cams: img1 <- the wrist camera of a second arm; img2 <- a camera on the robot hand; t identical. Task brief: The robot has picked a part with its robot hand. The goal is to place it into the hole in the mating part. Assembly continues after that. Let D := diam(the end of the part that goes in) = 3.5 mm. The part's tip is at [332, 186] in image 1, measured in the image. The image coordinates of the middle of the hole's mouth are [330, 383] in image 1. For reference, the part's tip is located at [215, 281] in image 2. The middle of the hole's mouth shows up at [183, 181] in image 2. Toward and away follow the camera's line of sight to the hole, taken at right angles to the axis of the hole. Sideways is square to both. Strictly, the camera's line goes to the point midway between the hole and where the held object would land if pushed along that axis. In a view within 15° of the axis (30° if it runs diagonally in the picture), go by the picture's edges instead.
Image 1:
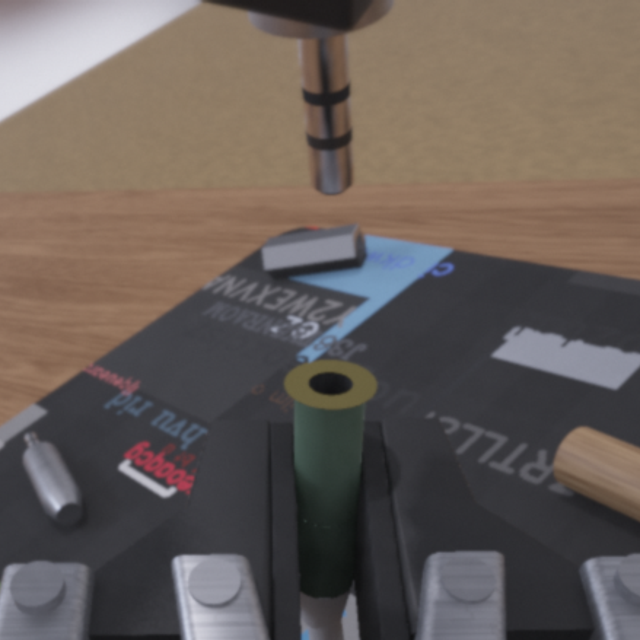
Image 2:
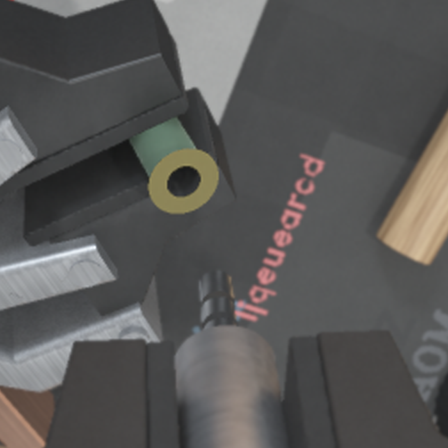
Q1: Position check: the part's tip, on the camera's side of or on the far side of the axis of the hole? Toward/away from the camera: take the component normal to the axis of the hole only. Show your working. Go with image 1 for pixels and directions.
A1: Image 1: tip at [332, 186], hole at [330, 383]
Image 2: tip at [215, 281], hole at [183, 181]
Let g be the gap along the axis, d the offset away from image 1's camera, and s the offset to the right in image 1
s ≈ -0.5 mm
In image 1 it looks 15.6 mm out along the axis: 0.85 g + 0.53 d = 15.6
In image 2 it looks -2.4 mm across the axis (right is positive): 0.99 d - 0.1 s = -2.4
Solving: g = 19.9 mm, d = -2.5 mm
Answer: camera's side

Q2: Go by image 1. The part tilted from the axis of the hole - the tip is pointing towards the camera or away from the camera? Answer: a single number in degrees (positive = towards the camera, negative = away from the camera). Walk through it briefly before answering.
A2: If it were straight, the part would be seen about 71° from end-on
It's seen about 57° from end-on
Its back end leans 71 - 57 = 14° towards the camera, so its tip points away from the camera
Answer: -14

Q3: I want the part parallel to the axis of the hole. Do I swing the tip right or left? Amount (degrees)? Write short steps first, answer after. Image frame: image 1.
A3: Tip at [332, 186]
10 mm back along its center line: [324, 63]
If it were straight, that would be at [337, 51]
The difference has a component of 12.3 px left
At about 13.94 px/mm, that's 12.3 / 13.94 = 0.9 mm
Its back end leans asin(0.9 / 10) = 5° that way, so its tip points right
Answer: left, 5 degrees
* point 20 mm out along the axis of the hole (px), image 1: [338, 175]
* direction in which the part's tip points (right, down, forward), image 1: [0.12, 0.66, 0.74]
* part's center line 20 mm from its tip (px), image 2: [228, 408]
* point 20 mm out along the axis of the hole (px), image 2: [237, 273]
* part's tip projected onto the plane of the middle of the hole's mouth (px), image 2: [163, 187]
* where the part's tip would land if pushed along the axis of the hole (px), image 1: [325, 397]
